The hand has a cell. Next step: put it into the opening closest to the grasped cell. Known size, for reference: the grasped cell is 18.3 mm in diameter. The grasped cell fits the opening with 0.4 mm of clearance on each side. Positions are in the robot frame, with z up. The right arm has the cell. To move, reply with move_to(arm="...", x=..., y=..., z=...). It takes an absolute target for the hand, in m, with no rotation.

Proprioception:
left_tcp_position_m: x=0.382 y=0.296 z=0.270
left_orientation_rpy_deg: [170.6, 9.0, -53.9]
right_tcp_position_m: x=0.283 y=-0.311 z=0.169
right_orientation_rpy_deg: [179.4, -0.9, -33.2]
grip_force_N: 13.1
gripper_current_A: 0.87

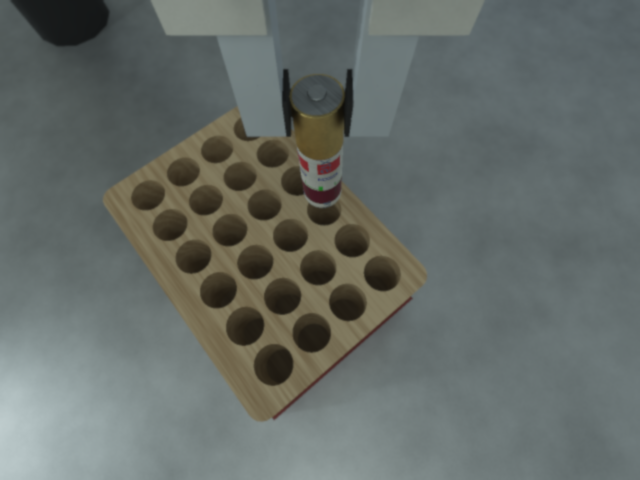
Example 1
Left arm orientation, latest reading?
[170.6, 9.0, -53.9]
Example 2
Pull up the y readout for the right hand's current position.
-0.311 m
